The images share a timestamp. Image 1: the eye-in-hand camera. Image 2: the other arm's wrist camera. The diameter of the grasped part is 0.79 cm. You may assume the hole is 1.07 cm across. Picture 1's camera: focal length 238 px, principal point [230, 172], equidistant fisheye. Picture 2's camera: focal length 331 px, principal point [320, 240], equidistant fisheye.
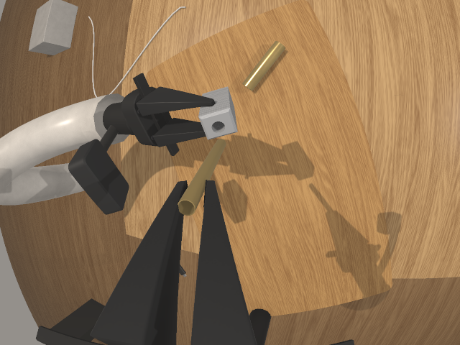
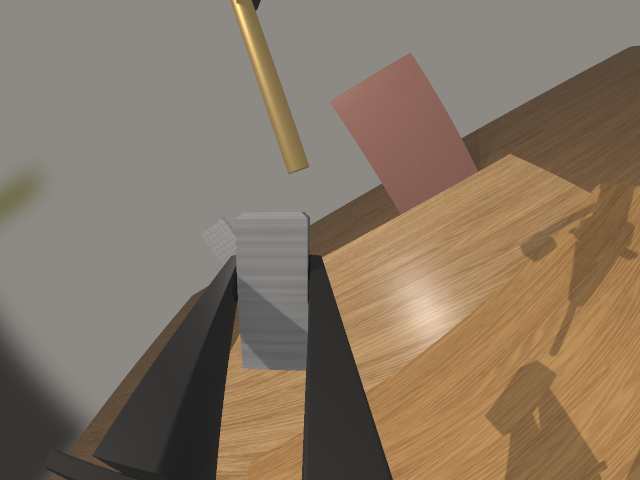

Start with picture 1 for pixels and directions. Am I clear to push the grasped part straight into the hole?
Not yet. Tilt the grasped part's tail end 9° right and 16° to the far side, pivoting on its tip. Shift the grasped part 1.9 mm left and 6.3 mm to the near side. Then push it straight in.
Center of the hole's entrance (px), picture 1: [218, 127]
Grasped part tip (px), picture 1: [220, 143]
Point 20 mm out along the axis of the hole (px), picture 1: [218, 140]
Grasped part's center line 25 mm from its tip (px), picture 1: [215, 154]
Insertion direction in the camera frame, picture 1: [-0.04, -0.64, 0.77]
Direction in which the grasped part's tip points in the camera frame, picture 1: [0.12, -0.39, 0.91]
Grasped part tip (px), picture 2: [298, 170]
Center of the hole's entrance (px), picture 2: [280, 212]
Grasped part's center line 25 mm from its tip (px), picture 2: [276, 104]
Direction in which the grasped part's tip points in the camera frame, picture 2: [0.32, 0.94, 0.15]
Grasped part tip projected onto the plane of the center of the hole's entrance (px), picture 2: [298, 211]
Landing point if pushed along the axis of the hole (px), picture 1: [220, 134]
